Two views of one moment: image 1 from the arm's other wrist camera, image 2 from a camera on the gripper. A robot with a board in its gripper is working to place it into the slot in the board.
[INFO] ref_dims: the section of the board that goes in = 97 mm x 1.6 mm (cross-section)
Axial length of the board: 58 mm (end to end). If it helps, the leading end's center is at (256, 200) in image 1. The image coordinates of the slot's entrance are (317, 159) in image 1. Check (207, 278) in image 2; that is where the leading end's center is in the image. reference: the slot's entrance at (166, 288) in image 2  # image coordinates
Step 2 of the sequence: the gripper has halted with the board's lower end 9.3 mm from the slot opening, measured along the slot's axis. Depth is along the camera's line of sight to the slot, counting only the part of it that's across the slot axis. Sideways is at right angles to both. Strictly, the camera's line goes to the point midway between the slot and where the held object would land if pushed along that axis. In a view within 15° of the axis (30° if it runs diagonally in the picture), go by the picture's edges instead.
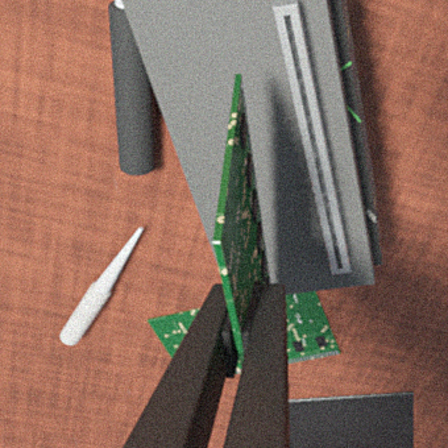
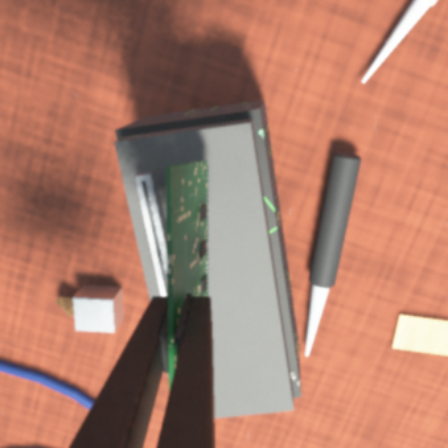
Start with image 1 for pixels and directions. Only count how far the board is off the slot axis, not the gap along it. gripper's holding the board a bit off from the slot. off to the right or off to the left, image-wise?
to the left
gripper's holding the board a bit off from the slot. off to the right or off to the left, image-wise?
to the left
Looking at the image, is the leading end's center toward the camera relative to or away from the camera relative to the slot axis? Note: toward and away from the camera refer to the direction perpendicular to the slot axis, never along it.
Away
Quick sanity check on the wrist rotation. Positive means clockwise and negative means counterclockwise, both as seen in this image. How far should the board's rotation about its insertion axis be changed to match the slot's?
-8.3°
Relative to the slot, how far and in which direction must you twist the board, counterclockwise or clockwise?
Twist it 8.3° counterclockwise.
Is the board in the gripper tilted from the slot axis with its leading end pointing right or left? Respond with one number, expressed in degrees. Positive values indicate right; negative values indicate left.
-3.3
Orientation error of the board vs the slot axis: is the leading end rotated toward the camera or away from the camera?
Toward
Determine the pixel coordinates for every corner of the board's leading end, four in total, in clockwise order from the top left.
(236, 81), (242, 81), (271, 286), (267, 286)
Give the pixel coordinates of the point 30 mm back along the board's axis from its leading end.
(251, 276)
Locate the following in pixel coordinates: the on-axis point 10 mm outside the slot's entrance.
(316, 176)
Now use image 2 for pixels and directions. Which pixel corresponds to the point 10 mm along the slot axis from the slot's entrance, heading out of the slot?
(161, 298)
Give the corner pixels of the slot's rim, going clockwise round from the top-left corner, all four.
(142, 186), (146, 185), (188, 379), (184, 379)
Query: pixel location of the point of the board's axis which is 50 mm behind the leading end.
(177, 320)
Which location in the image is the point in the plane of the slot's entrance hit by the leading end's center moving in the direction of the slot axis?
(210, 269)
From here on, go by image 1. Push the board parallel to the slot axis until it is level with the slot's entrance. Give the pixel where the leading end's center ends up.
(259, 183)
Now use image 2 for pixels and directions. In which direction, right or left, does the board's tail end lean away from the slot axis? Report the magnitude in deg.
Left, 5.6°
